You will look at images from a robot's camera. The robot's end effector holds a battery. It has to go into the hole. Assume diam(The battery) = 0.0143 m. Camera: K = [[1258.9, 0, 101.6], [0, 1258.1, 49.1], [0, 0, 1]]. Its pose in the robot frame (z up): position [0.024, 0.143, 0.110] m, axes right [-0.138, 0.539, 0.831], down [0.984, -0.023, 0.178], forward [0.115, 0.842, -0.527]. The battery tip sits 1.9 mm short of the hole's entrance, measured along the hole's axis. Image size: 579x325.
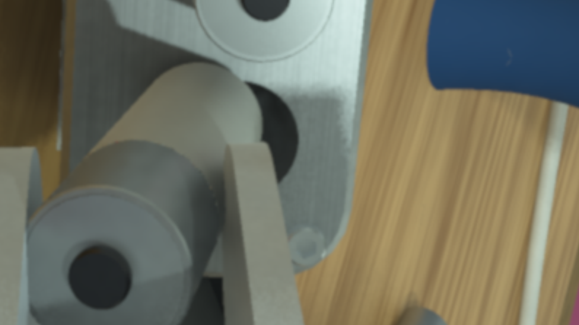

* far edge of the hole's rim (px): (248, 199)
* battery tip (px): (200, 122)
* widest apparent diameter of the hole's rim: 127 px
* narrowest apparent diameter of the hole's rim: 119 px
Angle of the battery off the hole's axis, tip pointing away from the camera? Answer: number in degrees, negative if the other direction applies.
7
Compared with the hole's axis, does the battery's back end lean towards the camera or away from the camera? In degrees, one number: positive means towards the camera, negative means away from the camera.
7
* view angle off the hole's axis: 19°
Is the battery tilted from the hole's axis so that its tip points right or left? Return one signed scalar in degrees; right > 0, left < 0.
11
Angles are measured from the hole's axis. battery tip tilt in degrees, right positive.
11
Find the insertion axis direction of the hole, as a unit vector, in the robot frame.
[-0.14, 0.83, -0.54]
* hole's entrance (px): (235, 141)
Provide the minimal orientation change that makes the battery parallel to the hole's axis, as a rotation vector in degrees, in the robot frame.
[-13, 0, 3]
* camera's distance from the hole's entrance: 15.0 cm
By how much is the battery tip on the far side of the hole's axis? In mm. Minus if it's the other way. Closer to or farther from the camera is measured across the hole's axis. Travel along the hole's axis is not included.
-3.8
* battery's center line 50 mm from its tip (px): (102, 274)
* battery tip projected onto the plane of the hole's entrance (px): (199, 117)
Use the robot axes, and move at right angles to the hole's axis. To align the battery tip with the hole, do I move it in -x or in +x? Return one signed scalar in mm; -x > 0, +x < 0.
-2.3
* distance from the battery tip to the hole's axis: 5.1 mm
